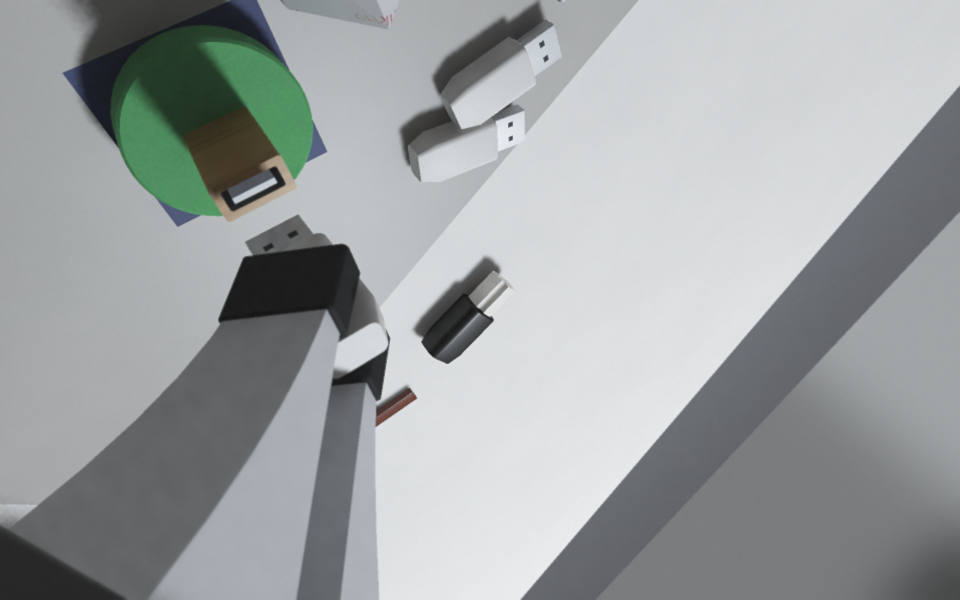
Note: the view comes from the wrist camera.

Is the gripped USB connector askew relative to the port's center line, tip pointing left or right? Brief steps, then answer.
Tip at (276, 235)
30 mm back along its center line: (332, 318)
If it were straight, that would be at (324, 321)
The difference has a component of 8.6 px right
At about 5.93 px/mm, that's 8.6 / 5.93 = 1.5 mm
Its back end leans asin(1.5 / 30) = 3° that way, so its tip points left
Final answer: left
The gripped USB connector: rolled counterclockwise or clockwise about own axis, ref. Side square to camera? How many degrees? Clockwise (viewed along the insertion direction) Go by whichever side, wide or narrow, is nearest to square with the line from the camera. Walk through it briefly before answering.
Across its tip, its midline runs from (248, 249) to (302, 221)
Square to the camera, that would run from (250, 251) to (301, 219)
So it's rolled about 4° clockwise
Final answer: 4 deg clockwise
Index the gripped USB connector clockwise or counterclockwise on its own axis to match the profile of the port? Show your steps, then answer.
Across its tip, its midline runs from (248, 249) to (302, 221)
Matched to the port, that would run from (249, 250) to (302, 220)
So it's rolled about 2° clockwise
Final answer: counterclockwise
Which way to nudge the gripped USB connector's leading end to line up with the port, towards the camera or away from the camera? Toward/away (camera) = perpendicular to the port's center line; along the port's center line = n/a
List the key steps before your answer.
Tip at (276, 235), port at (253, 189)
Gap along the axis ≈ 10.0 mm
Pushed straight in, it lands at (262, 212)
Its miss has a component of 24.9 px away from the camera
Scale that way ≈ 4.26 px/mm
Offset = 24.9 / 4.26 = 5.8 mm
Final answer: towards
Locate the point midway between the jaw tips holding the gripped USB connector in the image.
(321, 300)
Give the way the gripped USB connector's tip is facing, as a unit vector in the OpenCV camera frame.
[-0.54, -0.54, 0.65]
